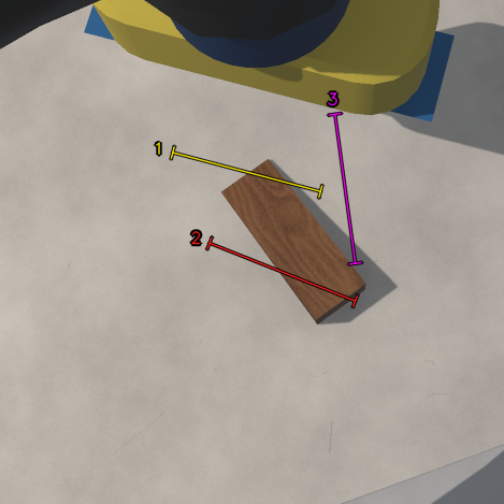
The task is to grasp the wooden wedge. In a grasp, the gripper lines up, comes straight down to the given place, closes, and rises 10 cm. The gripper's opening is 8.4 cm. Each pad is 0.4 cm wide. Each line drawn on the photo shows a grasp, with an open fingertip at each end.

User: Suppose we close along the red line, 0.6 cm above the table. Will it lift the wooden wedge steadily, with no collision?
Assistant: No.
